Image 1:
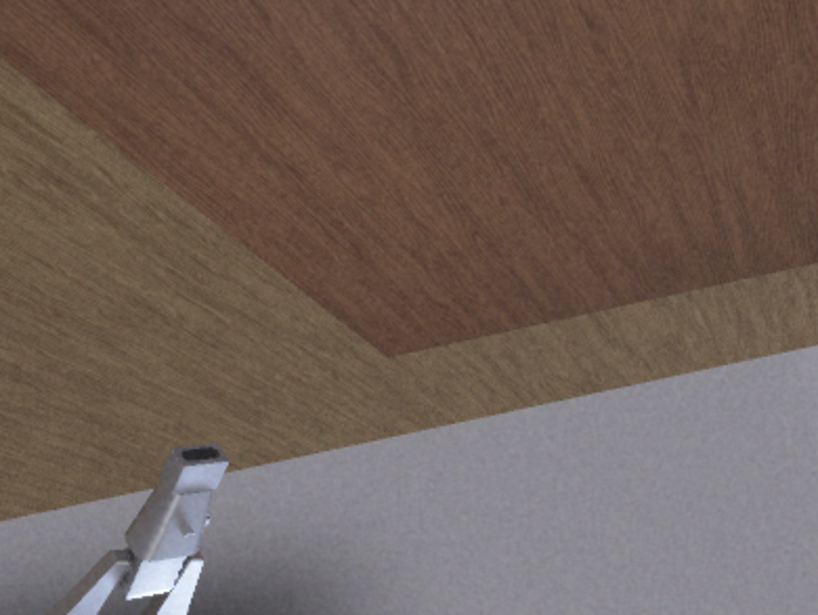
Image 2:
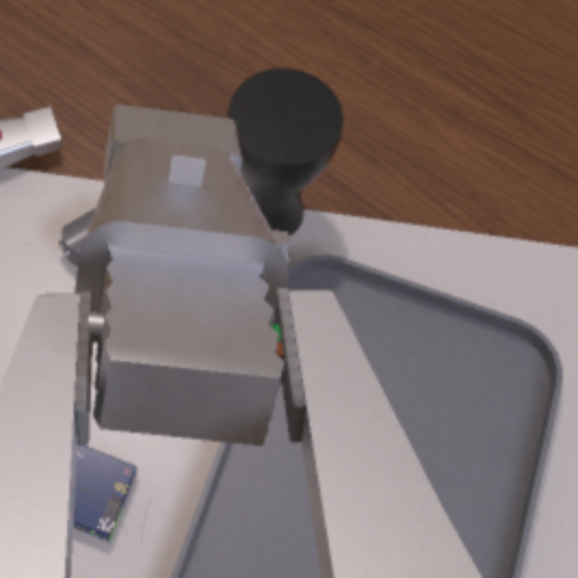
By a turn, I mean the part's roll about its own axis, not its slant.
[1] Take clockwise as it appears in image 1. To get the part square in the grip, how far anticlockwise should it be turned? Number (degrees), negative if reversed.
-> -9
